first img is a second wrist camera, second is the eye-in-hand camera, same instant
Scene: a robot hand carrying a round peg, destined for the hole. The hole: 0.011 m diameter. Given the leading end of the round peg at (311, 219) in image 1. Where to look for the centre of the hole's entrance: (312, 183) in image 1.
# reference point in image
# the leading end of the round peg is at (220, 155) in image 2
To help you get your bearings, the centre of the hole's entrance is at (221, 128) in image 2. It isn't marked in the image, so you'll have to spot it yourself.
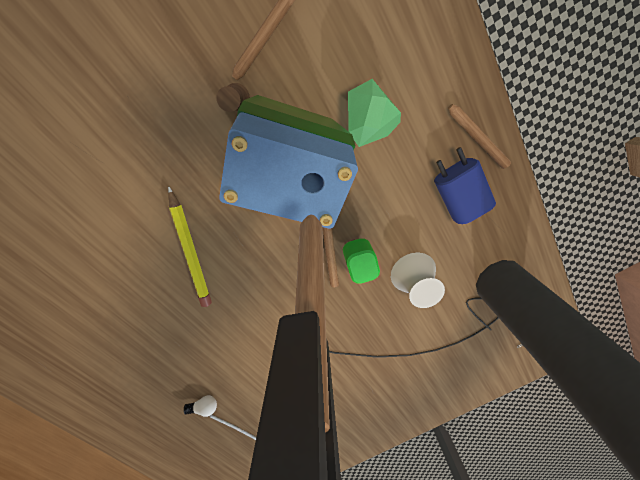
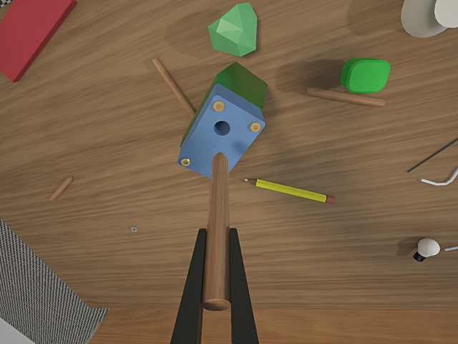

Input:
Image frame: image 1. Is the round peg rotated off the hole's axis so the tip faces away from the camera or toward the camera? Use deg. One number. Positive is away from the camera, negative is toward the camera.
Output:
0
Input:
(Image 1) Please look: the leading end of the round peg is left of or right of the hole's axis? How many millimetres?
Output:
Left, 1 mm
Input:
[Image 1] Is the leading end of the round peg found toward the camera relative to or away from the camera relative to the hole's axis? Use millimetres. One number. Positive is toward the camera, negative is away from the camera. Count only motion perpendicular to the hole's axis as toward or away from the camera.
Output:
1
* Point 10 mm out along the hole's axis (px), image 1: (312, 194)
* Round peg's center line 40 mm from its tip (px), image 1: (310, 293)
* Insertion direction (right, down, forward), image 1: [-0.02, -0.63, 0.78]
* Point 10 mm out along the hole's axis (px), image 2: (221, 136)
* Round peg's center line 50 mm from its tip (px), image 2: (218, 227)
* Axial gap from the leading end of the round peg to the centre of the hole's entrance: 31 mm
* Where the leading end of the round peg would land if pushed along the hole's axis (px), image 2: (220, 129)
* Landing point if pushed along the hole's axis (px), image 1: (311, 182)
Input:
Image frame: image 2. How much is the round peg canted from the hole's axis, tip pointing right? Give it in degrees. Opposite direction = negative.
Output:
0
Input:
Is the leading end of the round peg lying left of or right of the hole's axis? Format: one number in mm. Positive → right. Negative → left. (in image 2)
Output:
-1
